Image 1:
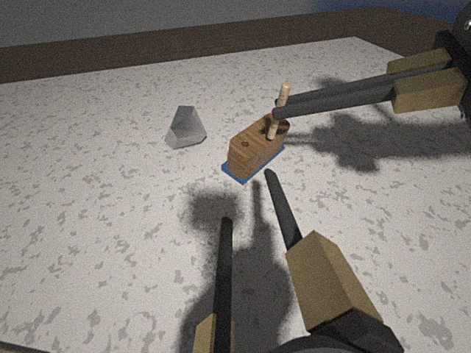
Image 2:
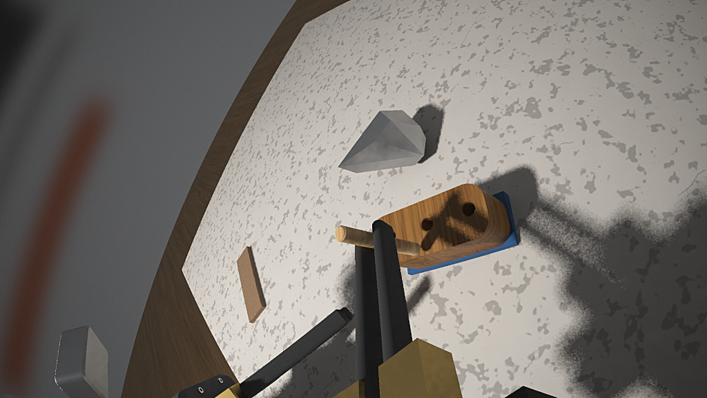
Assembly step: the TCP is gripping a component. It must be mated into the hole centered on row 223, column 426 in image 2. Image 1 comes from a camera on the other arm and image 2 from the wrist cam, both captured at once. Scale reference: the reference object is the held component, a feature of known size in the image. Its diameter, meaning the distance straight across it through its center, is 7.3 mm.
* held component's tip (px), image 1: x=270, y=137
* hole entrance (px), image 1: x=261, y=131
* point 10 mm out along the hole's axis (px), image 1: x=264, y=124
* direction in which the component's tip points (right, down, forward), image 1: [-0.07, 0.53, 0.84]
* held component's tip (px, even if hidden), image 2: x=415, y=249
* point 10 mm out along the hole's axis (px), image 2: x=417, y=220
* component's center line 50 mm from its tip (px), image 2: x=351, y=235
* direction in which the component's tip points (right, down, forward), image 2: [0.71, 0.23, 0.66]
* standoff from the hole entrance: 6.7 mm
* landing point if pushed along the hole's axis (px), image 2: x=422, y=250
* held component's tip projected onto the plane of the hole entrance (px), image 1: x=268, y=141

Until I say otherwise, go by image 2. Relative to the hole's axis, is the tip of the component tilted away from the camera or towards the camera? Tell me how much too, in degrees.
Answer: towards, 2°

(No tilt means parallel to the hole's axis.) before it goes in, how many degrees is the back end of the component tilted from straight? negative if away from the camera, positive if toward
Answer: -2°

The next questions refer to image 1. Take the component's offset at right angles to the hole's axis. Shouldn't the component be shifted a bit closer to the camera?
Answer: No

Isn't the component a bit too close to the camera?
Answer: Yes
